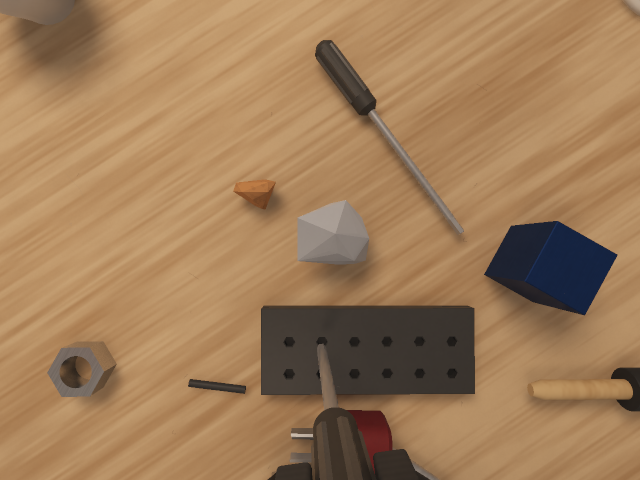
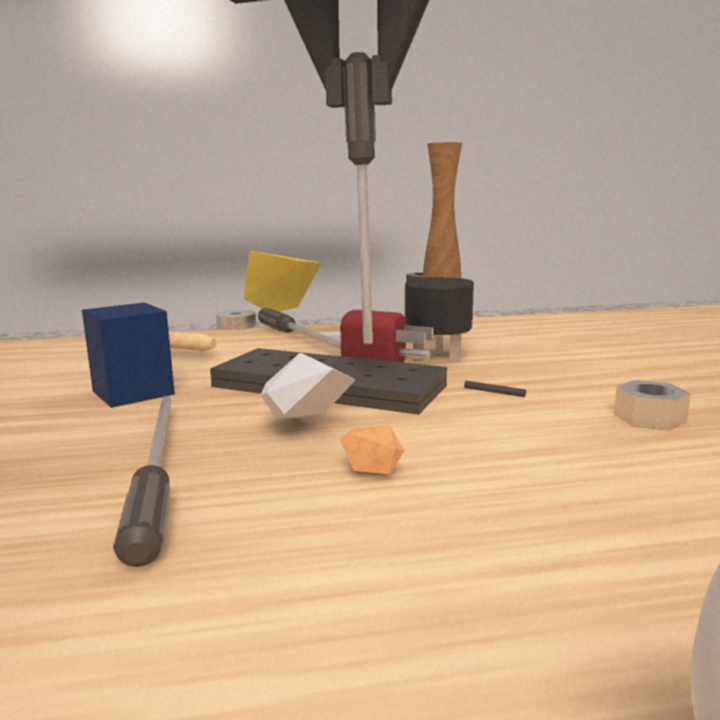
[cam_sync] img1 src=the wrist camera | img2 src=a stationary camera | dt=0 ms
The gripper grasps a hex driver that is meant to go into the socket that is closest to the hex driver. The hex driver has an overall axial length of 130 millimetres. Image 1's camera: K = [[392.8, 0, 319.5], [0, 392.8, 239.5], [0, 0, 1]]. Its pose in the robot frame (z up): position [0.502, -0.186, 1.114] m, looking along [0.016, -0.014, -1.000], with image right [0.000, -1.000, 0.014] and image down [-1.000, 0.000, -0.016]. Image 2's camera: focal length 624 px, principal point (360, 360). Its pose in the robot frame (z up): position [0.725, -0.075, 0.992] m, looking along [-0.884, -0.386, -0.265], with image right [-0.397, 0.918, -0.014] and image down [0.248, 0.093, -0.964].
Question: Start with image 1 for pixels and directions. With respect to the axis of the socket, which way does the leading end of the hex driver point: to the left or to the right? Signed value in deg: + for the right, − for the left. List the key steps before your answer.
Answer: Leading end at (321, 347)
50 mm back along its center line: (327, 383)
If it were straight, that would be at (323, 383)
The difference has a component of 3.6 px to the right
At about 2.72 px/mm, that's 3.6 / 2.72 = 1.3 mm
Its tail end leans asin(1.3 / 50) = 1° that way, so its leading end points to the left
Answer: -1

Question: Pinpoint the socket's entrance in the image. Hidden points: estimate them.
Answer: (322, 342)

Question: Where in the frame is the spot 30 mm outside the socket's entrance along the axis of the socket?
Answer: (323, 358)

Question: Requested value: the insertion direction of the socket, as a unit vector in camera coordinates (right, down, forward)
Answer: [-0.01, 0.02, 1.00]

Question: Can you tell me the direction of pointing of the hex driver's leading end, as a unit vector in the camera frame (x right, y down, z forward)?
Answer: [-0.04, 0.01, 1.00]

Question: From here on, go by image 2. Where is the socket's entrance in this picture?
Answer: (368, 374)

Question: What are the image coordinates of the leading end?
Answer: (368, 343)

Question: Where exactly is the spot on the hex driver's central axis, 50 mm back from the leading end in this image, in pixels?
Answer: (364, 239)

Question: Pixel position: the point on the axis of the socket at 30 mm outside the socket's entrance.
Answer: (367, 315)

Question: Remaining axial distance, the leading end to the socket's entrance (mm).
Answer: 16.6 mm

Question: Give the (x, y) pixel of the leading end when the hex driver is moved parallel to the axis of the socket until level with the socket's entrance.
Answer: (368, 375)

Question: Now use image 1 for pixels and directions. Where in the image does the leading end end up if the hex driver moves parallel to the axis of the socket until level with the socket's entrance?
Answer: (320, 339)
